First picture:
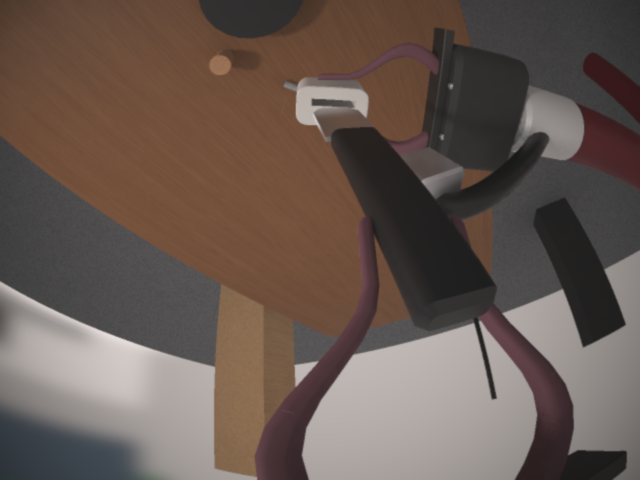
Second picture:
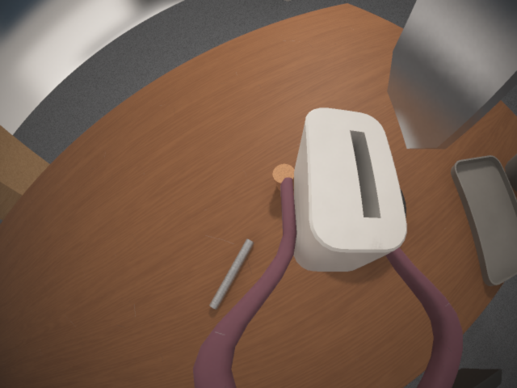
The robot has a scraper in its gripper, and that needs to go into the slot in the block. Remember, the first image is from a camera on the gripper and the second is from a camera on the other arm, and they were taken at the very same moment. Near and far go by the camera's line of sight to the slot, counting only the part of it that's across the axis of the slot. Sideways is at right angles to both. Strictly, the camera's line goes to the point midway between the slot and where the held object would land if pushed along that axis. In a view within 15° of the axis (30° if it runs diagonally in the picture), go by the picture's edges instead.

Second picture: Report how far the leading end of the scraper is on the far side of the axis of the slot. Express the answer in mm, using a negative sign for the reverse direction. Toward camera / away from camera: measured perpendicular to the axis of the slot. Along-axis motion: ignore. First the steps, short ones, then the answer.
The second picture: tip at (399,117), slot at (365,169)
The first picture: tip at (332,108), slot at (333,103)
Let g be the gap along the axis, d the offset away from the second picture's camera, and s the offset to the right in the second picture
s ≈ 0.3 mm
In the second picture it looks 12.8 mm out along the axis: 0.66 g + 0.75 d = 12.8
In the first picture it looks 2.5 mm out along the axis: 0.3 g - 0.79 d - 0.53 s = 2.5
Solving: g = 16.2 mm, d = 2.8 mm
Final answer: +2.8
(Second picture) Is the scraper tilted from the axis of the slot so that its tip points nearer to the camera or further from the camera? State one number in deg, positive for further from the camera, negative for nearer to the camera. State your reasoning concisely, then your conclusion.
If it were straight, the scraper would be seen about 56° from end-on
It's seen about 50° from end-on
Its rear end leans 56 - 50 = 6° nearer to the camera, so its tip points further from the camera
Final answer: +6
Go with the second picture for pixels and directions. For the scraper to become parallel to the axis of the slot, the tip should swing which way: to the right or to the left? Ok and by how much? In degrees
5° right
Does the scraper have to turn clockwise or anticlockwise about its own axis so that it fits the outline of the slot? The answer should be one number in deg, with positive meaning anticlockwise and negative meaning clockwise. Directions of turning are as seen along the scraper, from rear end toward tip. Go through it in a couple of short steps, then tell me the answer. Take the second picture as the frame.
Across its tip, its midline runs from (389,91) to (408,148)
Matched to the slot, that would run from (391,92) to (406,148)
So it's rolled about 4° anticlockwise
Final answer: -4
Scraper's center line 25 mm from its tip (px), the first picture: (344,125)
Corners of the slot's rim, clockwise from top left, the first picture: (311,98), (355,101), (355,108), (311,105)
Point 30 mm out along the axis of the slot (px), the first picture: (338,121)
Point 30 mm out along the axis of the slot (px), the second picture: (425,65)
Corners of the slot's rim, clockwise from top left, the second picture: (349,130), (364,132), (380,218), (363,217)
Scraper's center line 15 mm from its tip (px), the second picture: (438,64)
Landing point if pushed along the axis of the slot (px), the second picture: (370,163)
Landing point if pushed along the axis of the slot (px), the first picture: (330,99)
